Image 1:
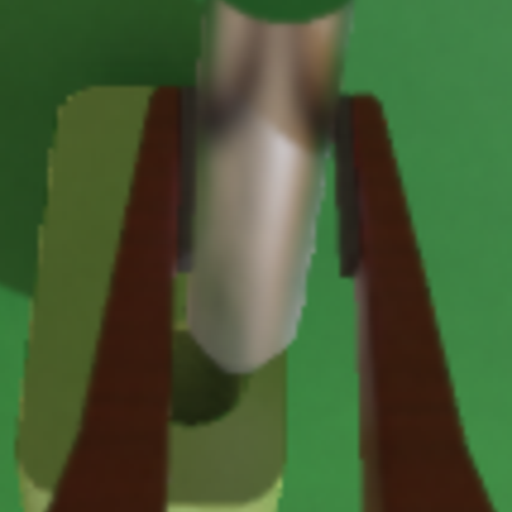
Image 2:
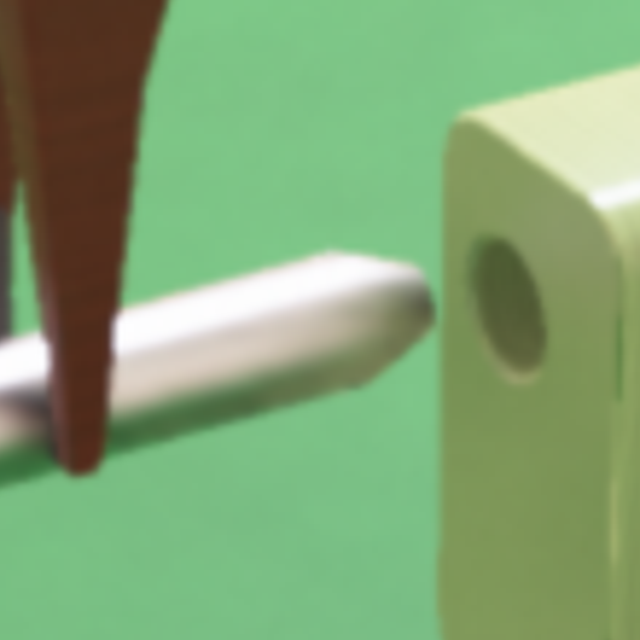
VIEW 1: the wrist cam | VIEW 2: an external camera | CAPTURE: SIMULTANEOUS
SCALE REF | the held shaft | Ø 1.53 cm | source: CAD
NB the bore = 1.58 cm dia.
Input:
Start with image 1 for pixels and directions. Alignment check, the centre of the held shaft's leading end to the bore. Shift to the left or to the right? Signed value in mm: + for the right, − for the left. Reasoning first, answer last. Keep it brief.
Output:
Leading end at (238, 348), bore at (188, 373)
Gap along the axis ≈ 7.4 mm
Pushed straight in, it lands at (235, 375)
Its miss has a component of 46.5 px to the right
Scale that way ≈ 7.03 px/mm
Offset = 46.5 / 7.03 = 6.6 mm
Answer: -6.6

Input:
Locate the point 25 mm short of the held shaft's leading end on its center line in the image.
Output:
(251, 243)

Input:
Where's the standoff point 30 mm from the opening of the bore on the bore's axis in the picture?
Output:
(196, 251)

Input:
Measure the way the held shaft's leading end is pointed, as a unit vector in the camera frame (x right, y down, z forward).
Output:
[0.00, 0.61, 0.79]

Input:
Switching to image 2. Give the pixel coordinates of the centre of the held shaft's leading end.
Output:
(417, 300)

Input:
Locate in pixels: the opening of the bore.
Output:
(504, 309)

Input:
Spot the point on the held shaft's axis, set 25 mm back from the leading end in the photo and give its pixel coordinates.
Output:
(224, 354)

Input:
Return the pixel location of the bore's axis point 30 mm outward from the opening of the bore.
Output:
(272, 373)

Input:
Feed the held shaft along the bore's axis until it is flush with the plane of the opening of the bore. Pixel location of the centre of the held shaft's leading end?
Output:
(473, 285)

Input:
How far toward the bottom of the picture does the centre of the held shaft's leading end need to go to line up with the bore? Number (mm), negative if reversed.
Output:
3.5

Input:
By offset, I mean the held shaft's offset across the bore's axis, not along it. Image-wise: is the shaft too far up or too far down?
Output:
Too far up
